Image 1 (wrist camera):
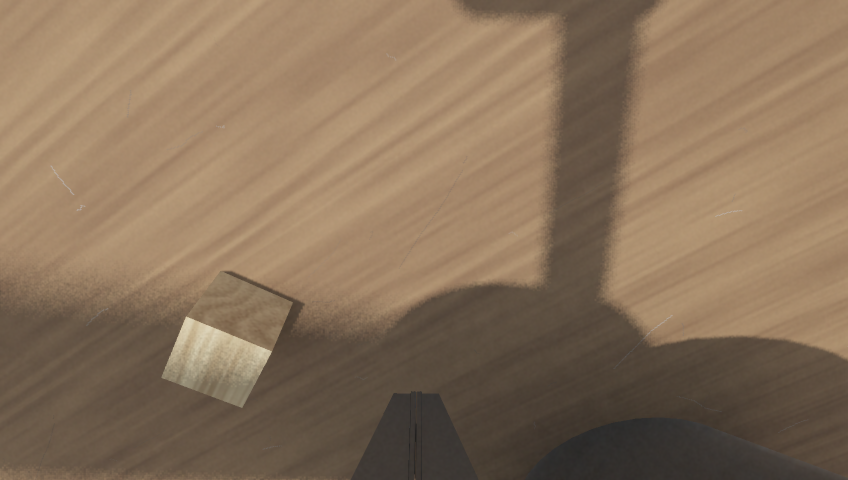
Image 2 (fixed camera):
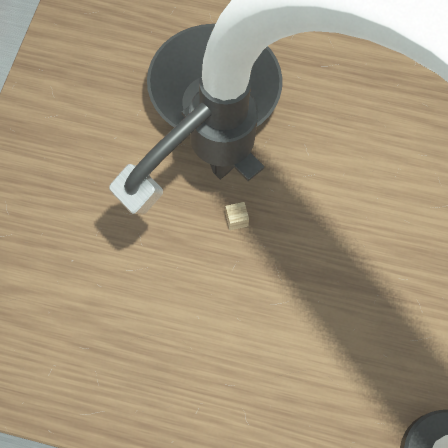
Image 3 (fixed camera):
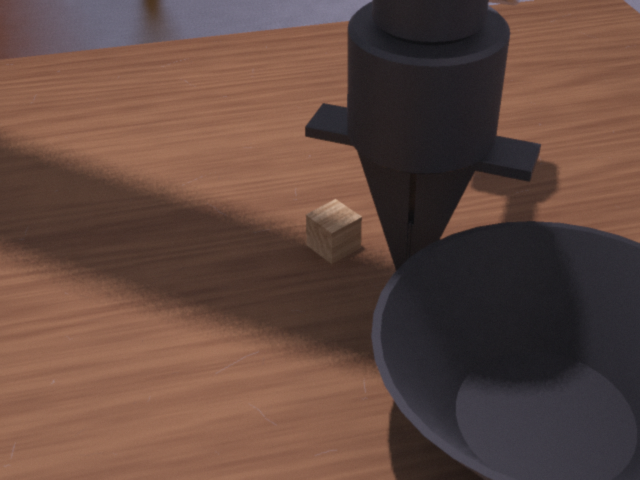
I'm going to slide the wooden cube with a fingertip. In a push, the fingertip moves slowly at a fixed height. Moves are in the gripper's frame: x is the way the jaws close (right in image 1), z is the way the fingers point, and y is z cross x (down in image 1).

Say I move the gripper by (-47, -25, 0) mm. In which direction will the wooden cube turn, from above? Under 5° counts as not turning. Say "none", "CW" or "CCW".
CCW

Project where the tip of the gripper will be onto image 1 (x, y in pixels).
(226, 332)

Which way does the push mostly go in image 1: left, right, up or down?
left

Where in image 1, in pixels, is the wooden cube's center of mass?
(231, 337)

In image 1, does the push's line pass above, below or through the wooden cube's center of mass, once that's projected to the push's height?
Above it

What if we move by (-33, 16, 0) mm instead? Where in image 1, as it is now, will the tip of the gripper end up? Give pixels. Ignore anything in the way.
(301, 446)

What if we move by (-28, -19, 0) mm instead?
(305, 353)
